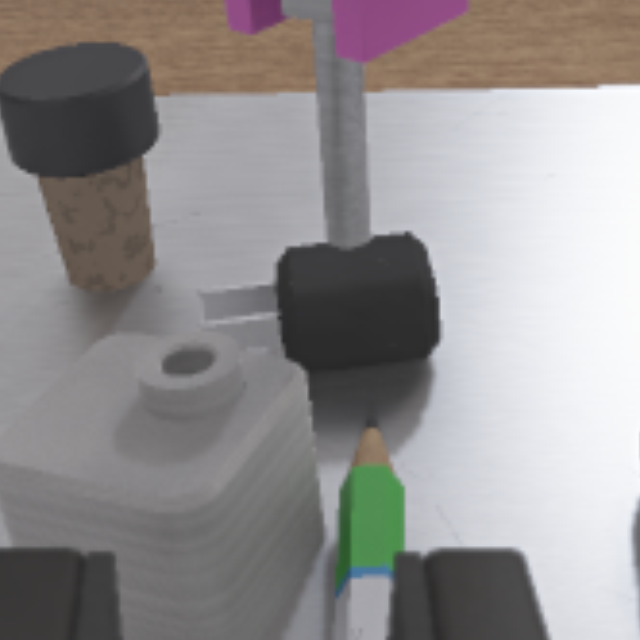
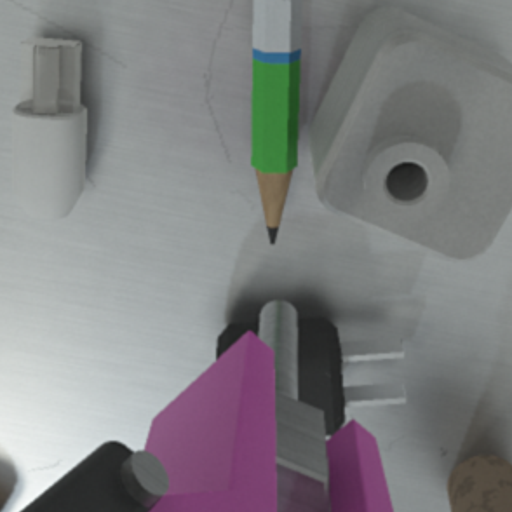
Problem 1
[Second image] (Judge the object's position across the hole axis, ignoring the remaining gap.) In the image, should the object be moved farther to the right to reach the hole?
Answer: Yes
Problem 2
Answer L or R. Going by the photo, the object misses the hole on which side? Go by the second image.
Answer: L
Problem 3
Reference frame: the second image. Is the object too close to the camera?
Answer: No.
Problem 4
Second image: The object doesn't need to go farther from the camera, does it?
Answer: No, it doesn't.
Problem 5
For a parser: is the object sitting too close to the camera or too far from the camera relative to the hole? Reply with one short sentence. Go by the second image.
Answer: It is too far from the camera.
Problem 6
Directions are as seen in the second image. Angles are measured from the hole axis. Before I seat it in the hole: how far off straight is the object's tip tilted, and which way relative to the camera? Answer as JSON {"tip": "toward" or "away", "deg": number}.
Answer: {"tip": "away", "deg": 3}
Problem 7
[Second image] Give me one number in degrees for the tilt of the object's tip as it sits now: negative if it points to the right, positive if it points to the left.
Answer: -2°
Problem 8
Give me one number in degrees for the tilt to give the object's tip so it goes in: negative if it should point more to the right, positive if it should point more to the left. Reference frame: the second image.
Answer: +2°
